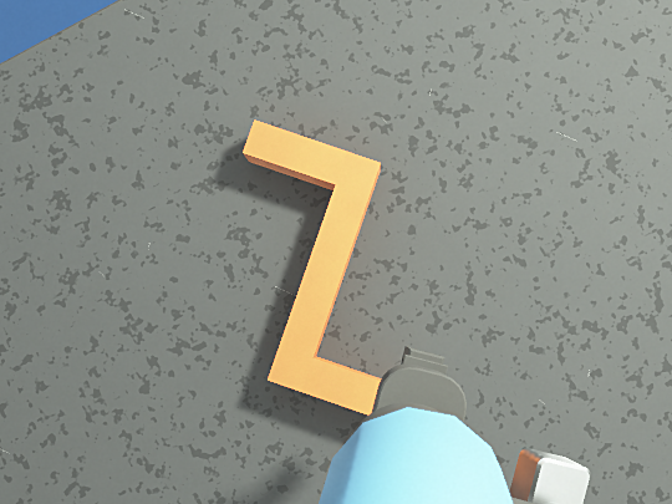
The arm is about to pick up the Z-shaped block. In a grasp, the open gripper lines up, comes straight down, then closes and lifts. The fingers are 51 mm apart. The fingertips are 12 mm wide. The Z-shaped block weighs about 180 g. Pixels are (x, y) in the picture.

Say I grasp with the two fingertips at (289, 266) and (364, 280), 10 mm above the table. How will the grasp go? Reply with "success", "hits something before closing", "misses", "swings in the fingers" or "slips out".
success
